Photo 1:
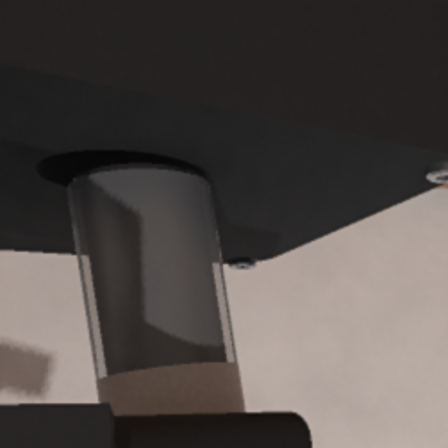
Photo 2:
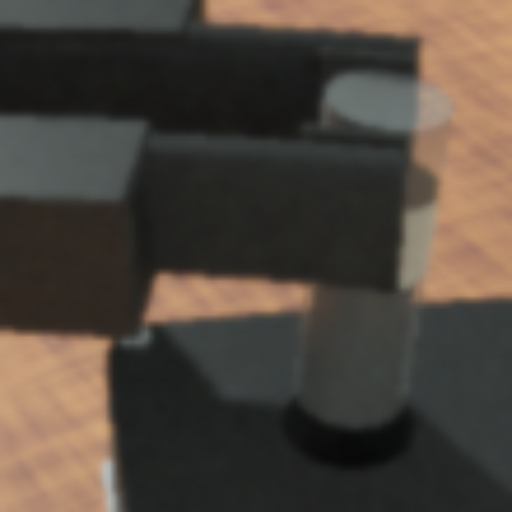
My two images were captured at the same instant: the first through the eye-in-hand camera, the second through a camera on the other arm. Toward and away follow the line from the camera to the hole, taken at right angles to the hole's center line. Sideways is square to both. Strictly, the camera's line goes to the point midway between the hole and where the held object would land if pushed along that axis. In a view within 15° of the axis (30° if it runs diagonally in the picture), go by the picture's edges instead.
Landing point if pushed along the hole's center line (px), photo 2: (348, 406)
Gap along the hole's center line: 2 mm
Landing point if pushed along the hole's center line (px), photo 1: (139, 167)
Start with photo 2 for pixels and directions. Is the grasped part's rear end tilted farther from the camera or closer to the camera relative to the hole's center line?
Farther
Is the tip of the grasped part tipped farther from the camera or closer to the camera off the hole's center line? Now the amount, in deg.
3° closer
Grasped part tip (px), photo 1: (140, 182)
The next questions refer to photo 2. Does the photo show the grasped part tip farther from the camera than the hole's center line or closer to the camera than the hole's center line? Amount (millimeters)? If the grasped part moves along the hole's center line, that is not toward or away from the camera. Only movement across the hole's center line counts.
4 mm farther
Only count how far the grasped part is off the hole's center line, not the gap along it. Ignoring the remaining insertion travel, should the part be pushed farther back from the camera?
No.
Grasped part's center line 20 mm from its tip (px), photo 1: (162, 324)
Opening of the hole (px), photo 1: (124, 174)
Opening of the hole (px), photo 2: (348, 423)
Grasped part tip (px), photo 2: (348, 396)
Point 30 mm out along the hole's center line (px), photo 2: (361, 272)
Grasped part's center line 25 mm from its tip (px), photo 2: (366, 267)
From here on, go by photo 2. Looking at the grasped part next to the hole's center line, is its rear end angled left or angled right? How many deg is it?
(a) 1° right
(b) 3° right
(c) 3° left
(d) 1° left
b
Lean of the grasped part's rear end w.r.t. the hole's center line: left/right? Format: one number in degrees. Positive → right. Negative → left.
3
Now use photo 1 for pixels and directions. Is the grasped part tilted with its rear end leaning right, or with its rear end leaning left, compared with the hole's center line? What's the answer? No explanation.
Right
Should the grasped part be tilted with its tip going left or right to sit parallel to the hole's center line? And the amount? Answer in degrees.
4° right
